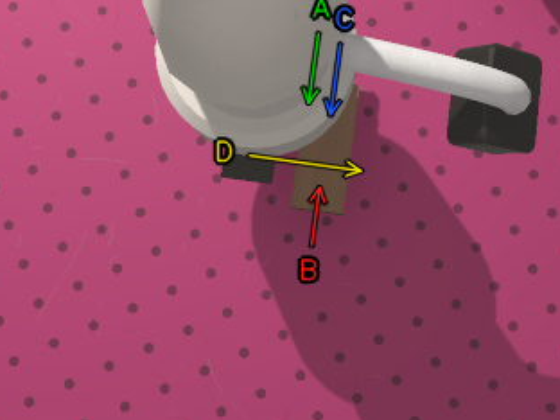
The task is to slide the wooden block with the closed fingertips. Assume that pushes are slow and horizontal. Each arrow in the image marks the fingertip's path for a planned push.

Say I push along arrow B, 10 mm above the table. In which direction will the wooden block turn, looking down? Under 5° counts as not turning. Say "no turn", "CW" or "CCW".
no turn
